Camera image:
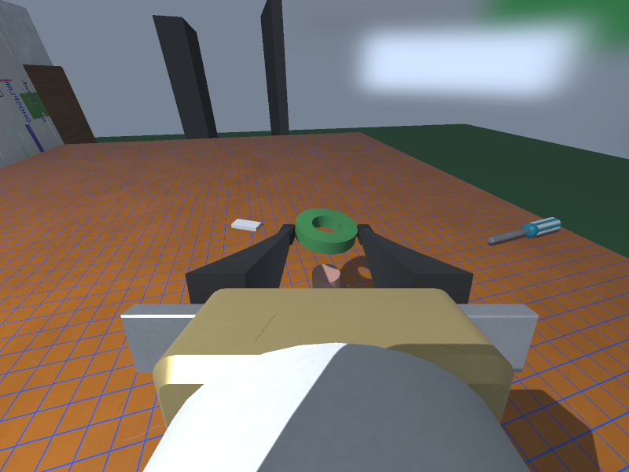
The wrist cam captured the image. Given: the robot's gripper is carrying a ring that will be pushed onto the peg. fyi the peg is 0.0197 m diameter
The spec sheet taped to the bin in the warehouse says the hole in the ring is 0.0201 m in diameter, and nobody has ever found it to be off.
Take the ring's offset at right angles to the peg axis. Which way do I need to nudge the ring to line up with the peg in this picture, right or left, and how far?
Right, 1.4 mm

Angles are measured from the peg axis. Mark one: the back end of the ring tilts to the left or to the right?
right

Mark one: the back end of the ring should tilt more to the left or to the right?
left

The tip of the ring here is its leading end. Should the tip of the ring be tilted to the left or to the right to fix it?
The tip should be tilted to the right.

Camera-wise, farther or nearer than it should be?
Farther
